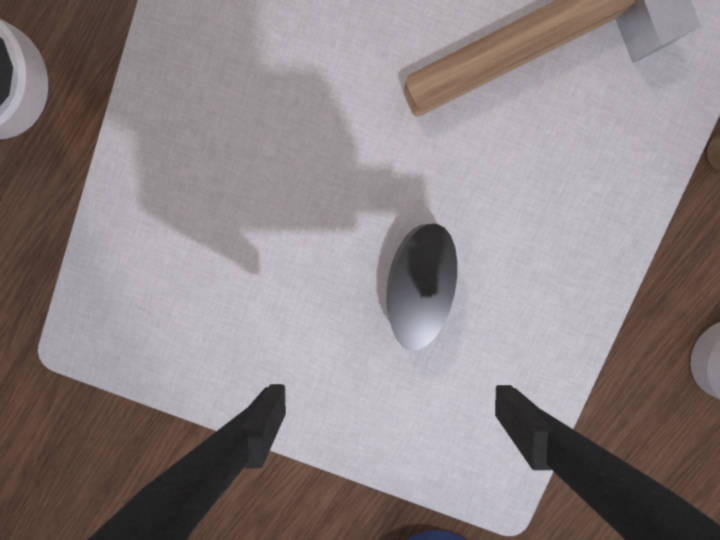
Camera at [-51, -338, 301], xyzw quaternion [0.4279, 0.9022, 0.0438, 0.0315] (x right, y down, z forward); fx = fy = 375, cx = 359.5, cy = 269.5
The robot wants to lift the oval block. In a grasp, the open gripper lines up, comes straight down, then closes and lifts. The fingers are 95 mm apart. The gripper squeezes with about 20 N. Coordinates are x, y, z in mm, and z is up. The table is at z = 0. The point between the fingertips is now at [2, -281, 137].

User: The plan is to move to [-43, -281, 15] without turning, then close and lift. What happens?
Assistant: It's held firmly, and lifts cleanly.
